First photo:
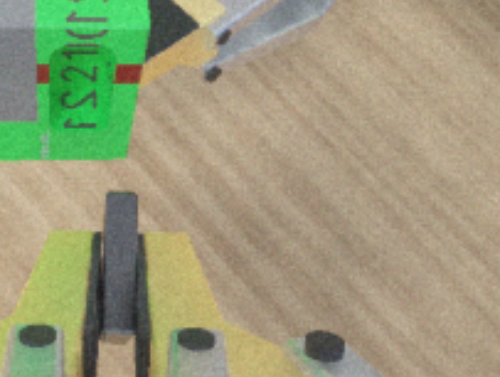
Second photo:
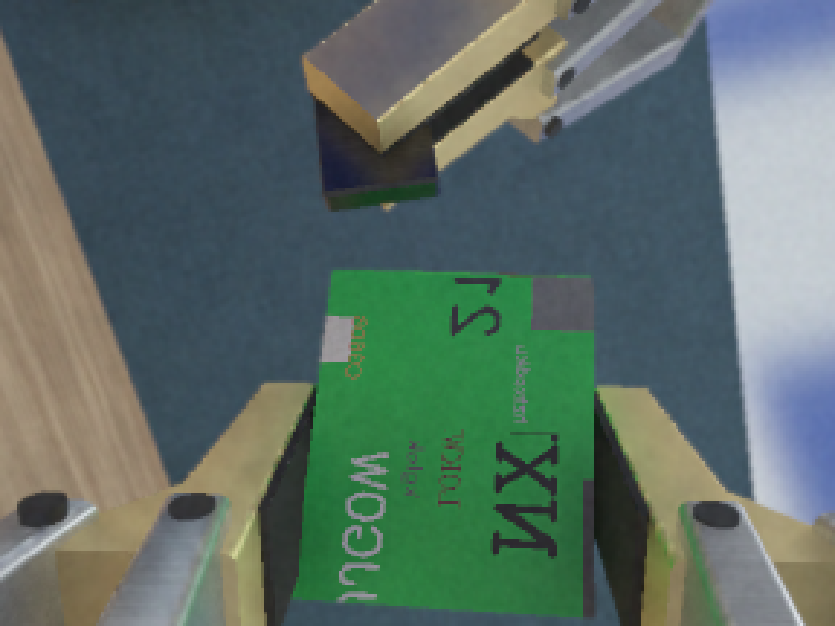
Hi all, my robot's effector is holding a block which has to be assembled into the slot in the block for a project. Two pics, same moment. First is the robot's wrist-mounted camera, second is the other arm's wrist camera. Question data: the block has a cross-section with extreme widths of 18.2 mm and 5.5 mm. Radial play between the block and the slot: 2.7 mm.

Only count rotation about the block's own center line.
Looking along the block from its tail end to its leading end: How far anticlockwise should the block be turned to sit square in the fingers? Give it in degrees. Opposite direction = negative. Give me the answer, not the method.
3
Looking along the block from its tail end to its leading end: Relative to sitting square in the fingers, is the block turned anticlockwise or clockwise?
clockwise
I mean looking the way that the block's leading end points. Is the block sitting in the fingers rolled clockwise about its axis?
yes
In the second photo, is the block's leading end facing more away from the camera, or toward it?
toward
